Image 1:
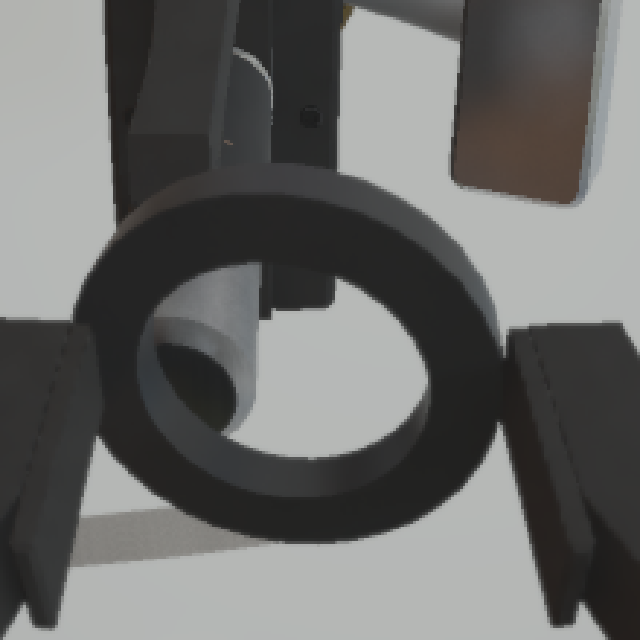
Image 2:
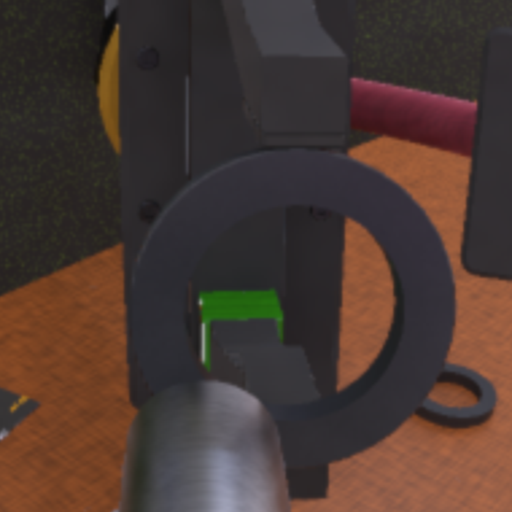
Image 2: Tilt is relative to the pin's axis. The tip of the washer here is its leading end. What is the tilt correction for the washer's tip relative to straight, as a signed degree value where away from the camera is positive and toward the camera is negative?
+9°
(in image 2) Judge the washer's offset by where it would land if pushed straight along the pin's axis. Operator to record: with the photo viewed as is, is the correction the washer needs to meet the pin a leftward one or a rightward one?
Leftward
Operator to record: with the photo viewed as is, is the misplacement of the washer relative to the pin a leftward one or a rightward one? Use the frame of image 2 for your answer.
Rightward
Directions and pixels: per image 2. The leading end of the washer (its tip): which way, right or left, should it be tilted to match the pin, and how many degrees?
Left, 2°
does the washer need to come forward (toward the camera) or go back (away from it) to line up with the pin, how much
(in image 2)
back, 11.2 mm
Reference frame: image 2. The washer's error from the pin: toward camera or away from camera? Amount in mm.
Toward camera, 11.2 mm.
